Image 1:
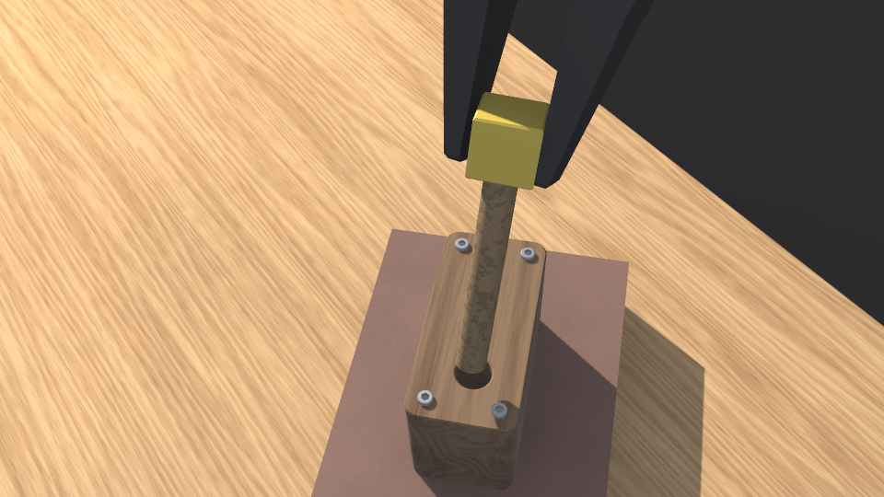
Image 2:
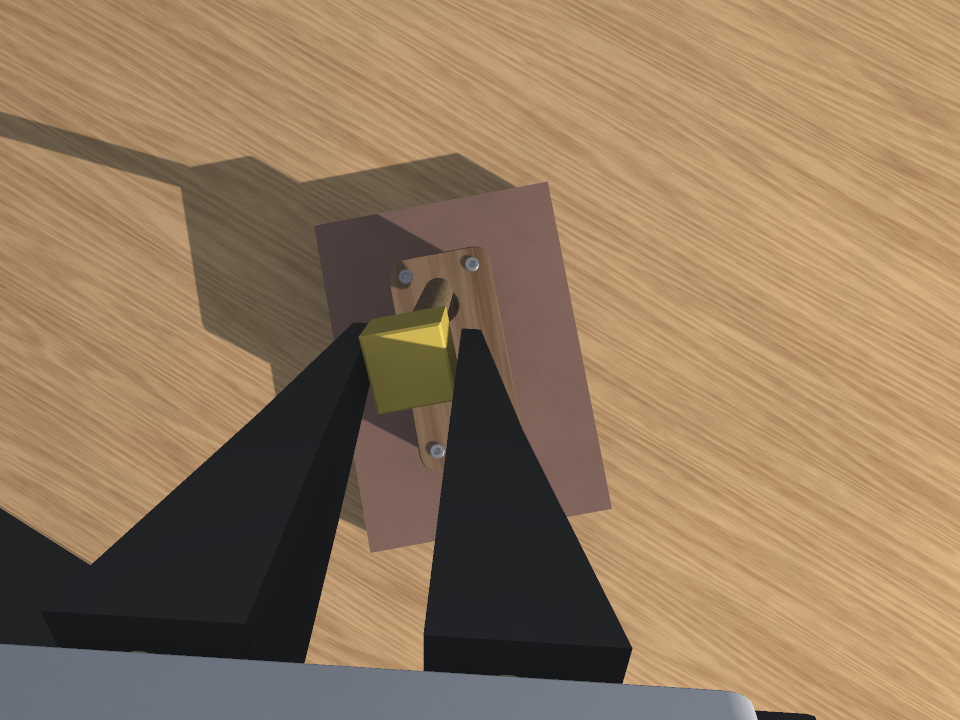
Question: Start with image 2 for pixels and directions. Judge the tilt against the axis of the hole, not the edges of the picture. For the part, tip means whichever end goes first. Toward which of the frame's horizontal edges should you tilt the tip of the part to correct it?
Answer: Toward the bottom edge
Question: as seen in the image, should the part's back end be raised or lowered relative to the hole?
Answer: it should be raised.
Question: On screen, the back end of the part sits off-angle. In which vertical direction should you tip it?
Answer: Up
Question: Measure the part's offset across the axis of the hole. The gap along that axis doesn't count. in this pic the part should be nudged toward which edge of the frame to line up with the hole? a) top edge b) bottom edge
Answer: b
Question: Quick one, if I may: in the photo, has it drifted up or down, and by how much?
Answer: Up, 3 mm
